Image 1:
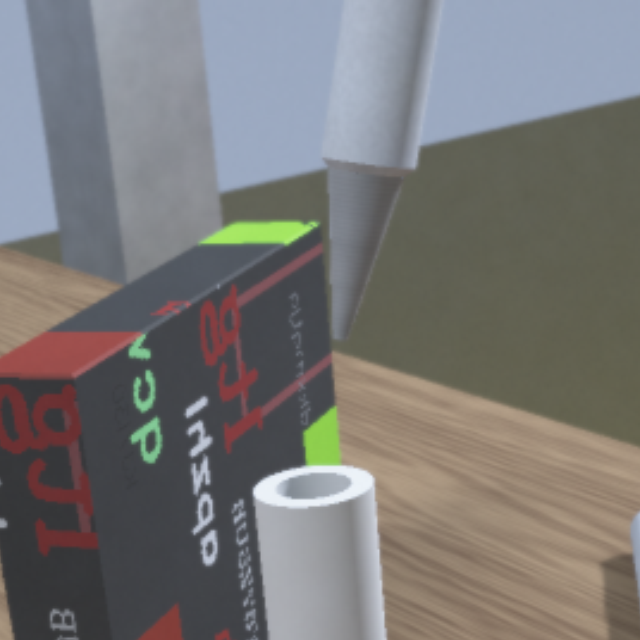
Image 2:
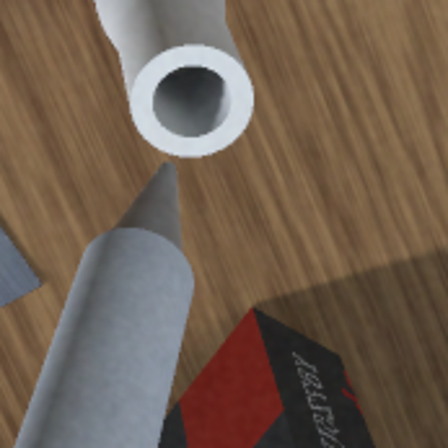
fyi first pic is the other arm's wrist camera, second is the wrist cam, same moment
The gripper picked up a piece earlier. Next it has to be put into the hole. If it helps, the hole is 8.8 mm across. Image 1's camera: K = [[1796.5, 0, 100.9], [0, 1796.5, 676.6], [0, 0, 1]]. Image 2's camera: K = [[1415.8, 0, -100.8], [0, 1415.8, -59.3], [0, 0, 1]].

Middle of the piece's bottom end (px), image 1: (340, 339)
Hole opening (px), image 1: (313, 485)
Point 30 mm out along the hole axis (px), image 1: (289, 222)
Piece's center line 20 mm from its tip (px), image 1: (369, 152)
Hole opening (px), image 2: (191, 101)
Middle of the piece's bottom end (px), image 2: (168, 168)
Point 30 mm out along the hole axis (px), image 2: (233, 235)
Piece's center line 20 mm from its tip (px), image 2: (134, 283)
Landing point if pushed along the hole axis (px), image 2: (152, 101)
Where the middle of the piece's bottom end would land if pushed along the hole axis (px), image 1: (351, 480)
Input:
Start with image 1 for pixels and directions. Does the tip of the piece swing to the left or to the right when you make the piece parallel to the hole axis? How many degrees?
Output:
14° right
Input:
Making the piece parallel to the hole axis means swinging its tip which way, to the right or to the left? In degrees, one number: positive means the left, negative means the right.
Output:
-14
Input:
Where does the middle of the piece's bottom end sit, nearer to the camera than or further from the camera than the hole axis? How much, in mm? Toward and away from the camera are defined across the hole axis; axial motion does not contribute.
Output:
0.6 mm further
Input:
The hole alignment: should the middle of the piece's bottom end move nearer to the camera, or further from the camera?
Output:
Nearer
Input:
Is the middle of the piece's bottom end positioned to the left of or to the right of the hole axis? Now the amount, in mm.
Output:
4.4 mm right
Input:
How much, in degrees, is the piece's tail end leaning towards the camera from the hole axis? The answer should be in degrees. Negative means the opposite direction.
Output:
-7
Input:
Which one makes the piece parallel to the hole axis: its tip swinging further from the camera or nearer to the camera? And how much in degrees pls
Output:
7° further
